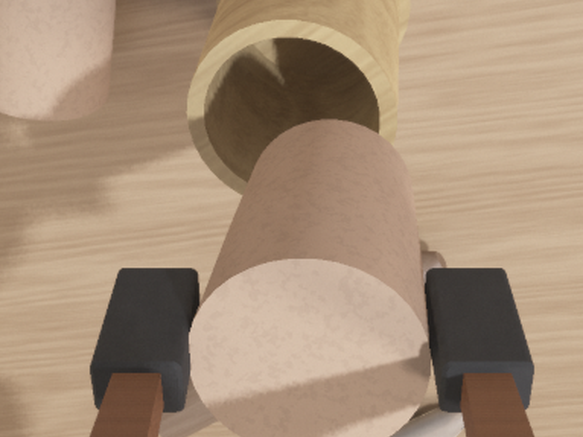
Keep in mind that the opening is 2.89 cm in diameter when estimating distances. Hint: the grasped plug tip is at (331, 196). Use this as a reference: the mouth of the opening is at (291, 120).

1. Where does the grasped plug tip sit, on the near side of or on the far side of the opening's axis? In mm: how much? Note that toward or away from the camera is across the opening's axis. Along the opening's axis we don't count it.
far side, 6.6 mm
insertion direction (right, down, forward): [0.07, -0.63, 0.77]
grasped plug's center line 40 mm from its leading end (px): (311, 337)
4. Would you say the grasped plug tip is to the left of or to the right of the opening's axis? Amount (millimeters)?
right, 8.1 mm
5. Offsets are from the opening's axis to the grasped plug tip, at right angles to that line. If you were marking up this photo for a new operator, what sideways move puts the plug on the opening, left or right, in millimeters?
Left, 8.1 mm
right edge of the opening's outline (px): (378, 133)
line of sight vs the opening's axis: 29.1 degrees
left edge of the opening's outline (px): (204, 107)
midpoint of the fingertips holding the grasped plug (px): (312, 289)
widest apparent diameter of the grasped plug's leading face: 163 px
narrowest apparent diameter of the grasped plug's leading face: 145 px
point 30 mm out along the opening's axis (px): (272, 224)
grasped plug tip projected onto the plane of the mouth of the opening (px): (334, 162)
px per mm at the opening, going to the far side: 5.5
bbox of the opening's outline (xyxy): [204, 37, 380, 195]
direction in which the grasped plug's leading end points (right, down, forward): [0.08, -0.55, 0.83]
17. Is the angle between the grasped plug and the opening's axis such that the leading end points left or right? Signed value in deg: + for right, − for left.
+0.9
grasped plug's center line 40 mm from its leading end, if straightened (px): (312, 362)
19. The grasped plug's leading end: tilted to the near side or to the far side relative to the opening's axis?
far side
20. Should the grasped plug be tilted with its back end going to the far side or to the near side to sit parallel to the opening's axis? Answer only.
far side
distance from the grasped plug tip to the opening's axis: 10.5 mm
